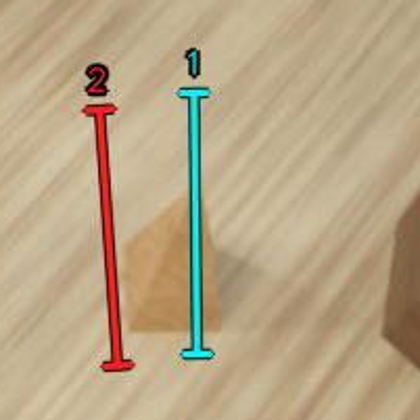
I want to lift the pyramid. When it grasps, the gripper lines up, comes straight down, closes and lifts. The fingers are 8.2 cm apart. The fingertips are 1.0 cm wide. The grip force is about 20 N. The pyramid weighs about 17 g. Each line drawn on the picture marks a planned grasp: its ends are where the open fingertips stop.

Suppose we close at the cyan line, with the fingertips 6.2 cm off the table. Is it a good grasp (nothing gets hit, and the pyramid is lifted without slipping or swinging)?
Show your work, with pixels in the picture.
Open fingertips: [197, 354] and [194, 92]
Way in: clear.
The fingers overlap it by 1.5 cm from their tips.
Width at the pads: 0.8 cm
Once gripped, the pads press on it about 10° from head-on.
Weight: about 17 g
Center of mass: [176, 265], 0.0 cm horizontally from the middle of where it's gripped
The pads can hold that.
Answer: Yes
